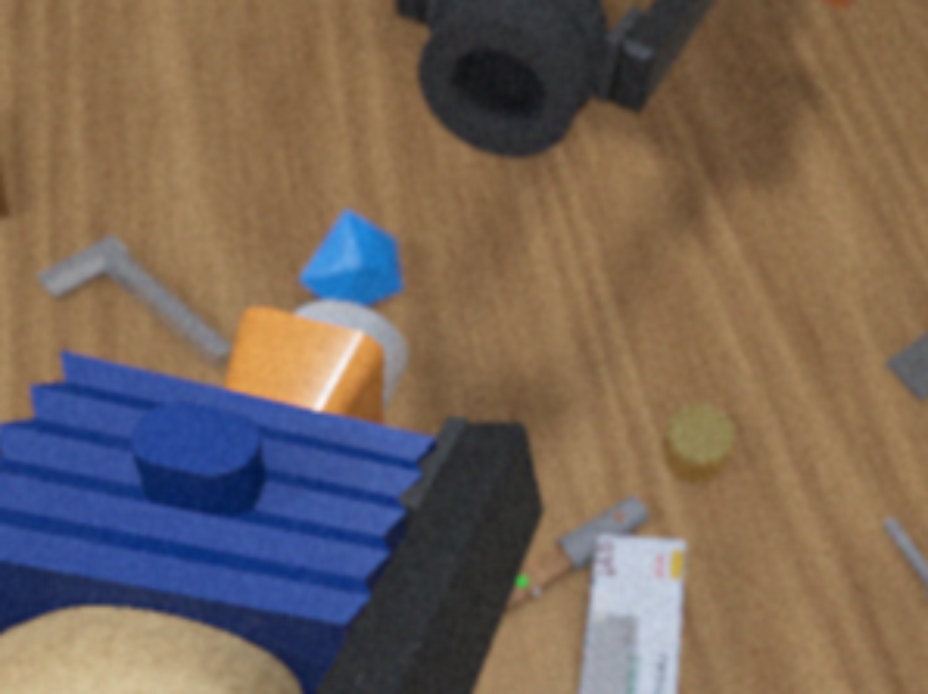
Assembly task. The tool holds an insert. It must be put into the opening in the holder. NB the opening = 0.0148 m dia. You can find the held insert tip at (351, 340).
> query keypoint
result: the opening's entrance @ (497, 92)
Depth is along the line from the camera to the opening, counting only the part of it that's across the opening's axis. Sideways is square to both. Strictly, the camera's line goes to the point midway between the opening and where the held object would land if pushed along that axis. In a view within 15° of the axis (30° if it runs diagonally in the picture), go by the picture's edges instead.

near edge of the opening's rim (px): (515, 56)
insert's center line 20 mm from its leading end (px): (281, 468)
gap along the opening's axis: 50.6 mm
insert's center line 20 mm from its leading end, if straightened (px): (286, 467)
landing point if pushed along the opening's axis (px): (462, 124)
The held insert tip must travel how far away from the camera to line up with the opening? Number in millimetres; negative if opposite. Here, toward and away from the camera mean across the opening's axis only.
-9.0
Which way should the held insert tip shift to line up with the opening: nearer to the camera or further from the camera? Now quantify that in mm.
9.0 mm nearer
